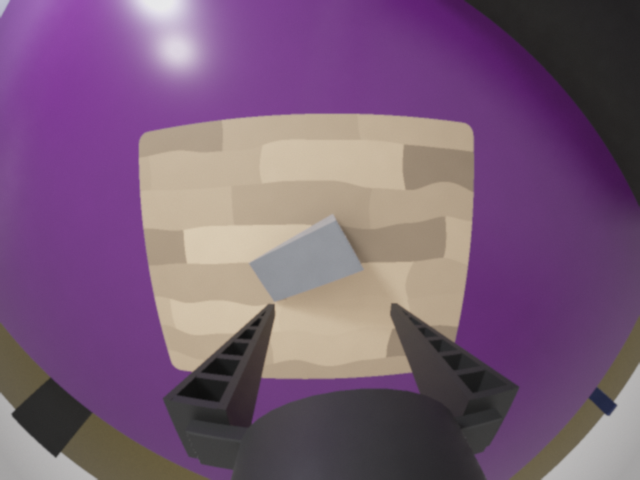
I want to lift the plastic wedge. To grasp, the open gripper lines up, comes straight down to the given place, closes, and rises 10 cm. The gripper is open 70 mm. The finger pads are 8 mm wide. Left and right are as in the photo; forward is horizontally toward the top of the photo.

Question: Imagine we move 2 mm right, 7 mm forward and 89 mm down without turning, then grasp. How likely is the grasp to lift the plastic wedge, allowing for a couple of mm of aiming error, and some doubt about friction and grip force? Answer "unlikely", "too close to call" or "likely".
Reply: unlikely

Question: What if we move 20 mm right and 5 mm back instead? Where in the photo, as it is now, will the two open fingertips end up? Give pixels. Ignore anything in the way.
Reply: [308, 316] and [419, 314]

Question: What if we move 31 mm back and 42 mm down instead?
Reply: [285, 321] and [374, 321]

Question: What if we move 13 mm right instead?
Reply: [296, 309] and [410, 308]

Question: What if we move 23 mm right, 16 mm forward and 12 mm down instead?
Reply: [313, 277] and [421, 276]
